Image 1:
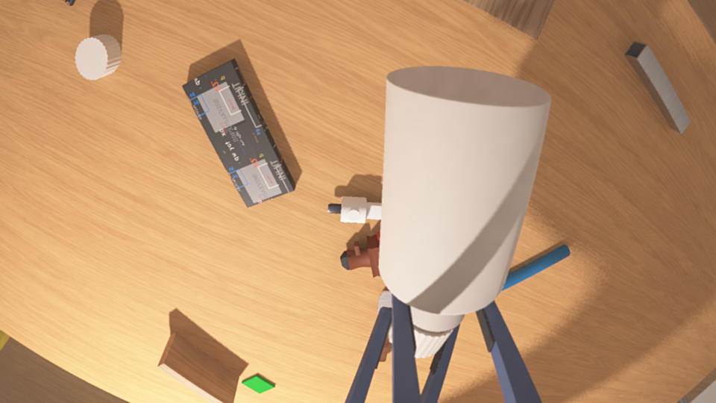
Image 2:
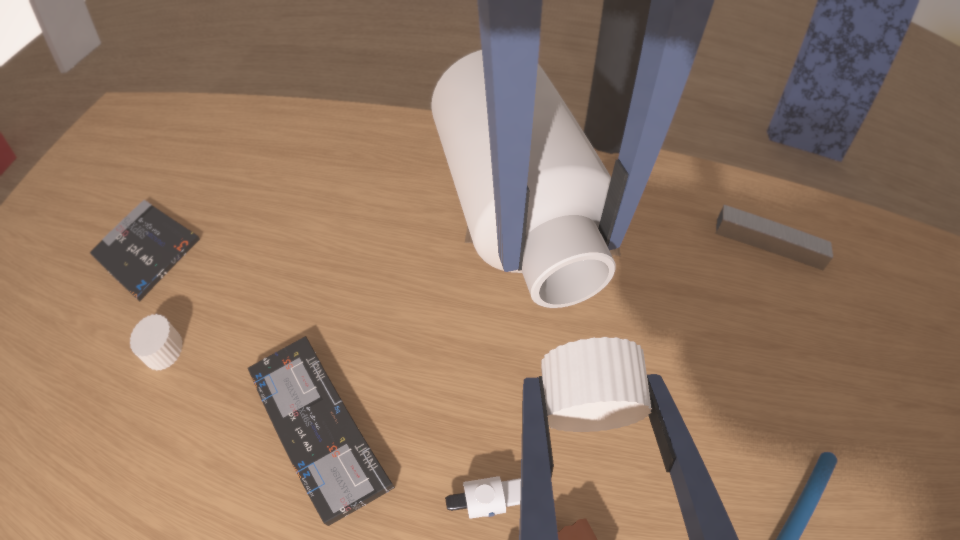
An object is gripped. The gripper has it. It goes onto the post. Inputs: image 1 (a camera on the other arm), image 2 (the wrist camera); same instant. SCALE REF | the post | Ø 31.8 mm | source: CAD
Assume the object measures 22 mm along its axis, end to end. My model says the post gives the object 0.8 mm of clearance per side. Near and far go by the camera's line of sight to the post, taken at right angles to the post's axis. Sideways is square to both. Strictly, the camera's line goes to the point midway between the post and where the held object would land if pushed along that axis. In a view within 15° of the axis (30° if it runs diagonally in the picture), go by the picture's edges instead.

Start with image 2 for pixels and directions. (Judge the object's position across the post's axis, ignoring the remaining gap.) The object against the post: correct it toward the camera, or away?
toward the camera
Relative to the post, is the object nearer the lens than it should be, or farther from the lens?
Farther
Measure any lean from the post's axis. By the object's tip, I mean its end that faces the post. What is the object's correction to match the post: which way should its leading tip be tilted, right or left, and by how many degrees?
Left, 14 degrees
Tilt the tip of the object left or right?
Left
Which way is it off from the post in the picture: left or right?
Left
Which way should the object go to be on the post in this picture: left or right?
right
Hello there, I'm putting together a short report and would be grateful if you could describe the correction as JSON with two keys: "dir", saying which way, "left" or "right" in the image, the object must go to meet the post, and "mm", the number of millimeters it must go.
{"dir": "right", "mm": 4}
